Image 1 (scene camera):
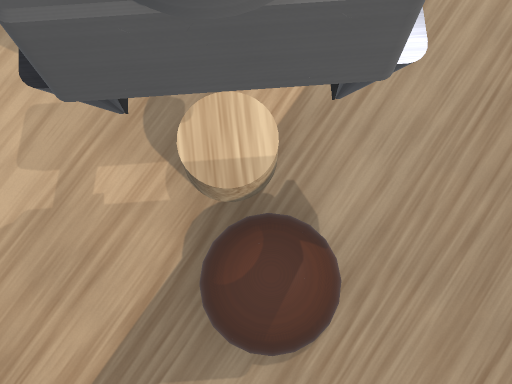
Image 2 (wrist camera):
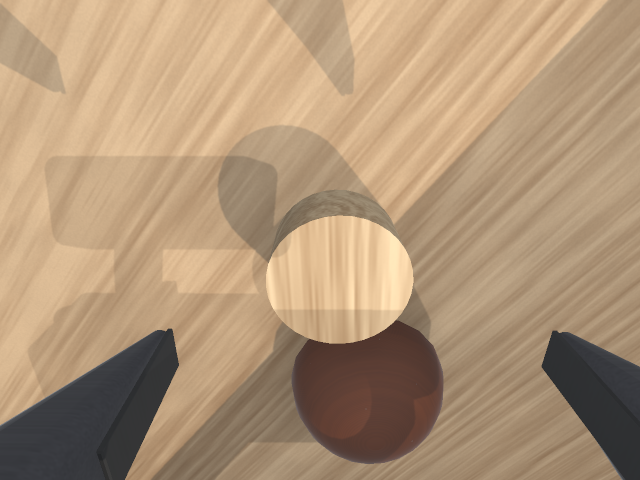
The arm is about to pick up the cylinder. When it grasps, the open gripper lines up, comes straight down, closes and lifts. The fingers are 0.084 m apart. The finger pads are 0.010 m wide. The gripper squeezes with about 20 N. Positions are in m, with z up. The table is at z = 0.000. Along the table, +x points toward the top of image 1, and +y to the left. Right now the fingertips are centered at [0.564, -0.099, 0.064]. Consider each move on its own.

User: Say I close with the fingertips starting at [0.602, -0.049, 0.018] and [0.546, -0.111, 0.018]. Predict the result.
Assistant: A finger hits the cylinder on the way in.

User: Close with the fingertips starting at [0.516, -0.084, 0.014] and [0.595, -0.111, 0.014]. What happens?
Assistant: It's held firmly, and lifts cleanly.

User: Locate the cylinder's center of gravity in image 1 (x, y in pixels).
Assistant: [229, 147]

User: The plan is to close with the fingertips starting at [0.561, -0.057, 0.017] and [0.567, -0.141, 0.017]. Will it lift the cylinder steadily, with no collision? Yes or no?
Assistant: Yes

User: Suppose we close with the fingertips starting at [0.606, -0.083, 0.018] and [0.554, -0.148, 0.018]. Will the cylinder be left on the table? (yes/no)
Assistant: yes

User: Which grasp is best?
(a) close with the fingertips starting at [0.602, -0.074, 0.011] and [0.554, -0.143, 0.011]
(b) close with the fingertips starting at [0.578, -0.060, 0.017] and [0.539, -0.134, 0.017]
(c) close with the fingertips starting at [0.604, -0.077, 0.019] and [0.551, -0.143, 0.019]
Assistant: (b)

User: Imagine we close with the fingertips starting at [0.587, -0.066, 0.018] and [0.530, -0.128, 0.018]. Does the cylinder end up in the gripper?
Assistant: Yes

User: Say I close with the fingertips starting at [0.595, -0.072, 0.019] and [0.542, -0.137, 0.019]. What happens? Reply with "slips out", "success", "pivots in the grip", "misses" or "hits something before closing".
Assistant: success

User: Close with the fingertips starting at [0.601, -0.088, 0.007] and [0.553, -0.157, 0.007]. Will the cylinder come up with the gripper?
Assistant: No

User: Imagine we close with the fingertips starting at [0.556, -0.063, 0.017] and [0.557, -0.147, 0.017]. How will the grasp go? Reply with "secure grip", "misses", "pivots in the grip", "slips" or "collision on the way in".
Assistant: secure grip
